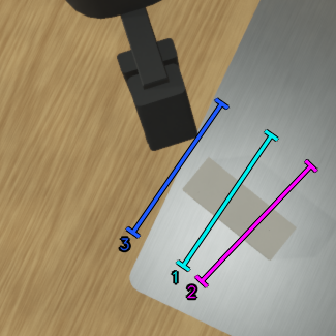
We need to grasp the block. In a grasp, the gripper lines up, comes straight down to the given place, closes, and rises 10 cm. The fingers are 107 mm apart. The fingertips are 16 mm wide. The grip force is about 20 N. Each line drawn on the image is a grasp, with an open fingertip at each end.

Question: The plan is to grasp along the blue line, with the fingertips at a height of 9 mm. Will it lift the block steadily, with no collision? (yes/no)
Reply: no
